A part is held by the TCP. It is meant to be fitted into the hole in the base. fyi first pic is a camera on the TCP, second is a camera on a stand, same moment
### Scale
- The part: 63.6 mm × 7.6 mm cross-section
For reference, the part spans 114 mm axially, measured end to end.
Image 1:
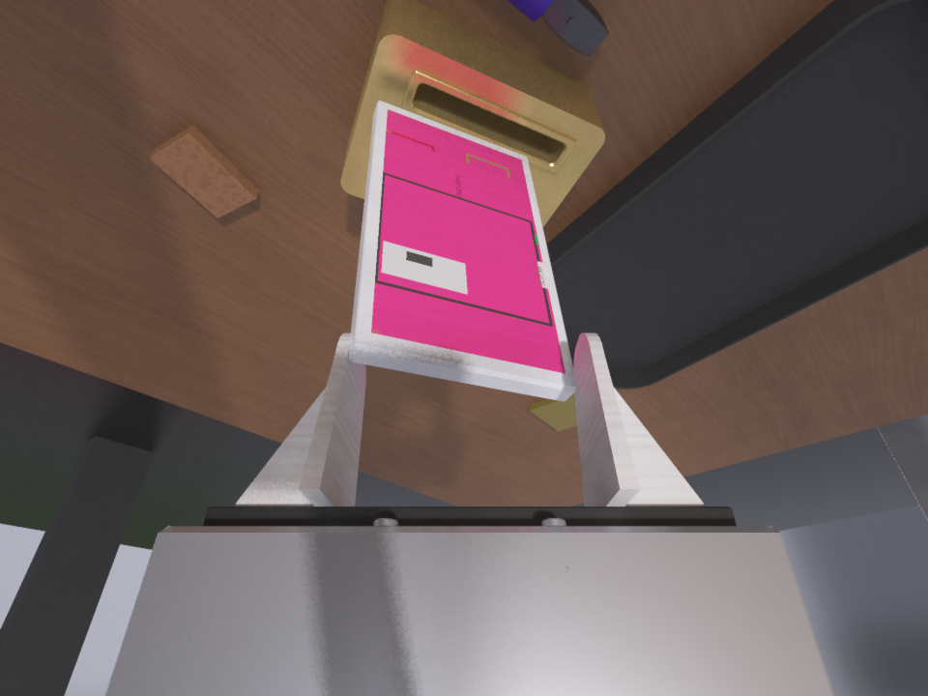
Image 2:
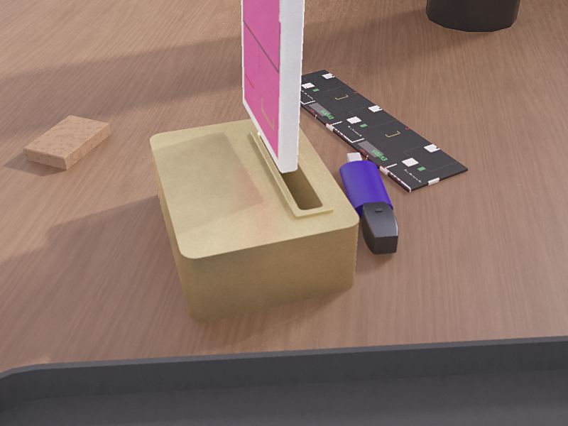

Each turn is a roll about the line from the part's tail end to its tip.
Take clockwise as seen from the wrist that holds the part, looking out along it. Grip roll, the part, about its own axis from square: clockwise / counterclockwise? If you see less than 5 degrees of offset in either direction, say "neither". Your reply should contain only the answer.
clockwise

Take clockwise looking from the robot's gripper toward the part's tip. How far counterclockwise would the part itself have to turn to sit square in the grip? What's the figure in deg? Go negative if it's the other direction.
24

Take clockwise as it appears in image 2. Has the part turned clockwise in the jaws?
yes

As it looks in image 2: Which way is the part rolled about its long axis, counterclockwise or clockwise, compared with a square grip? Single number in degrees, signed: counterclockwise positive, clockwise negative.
-24
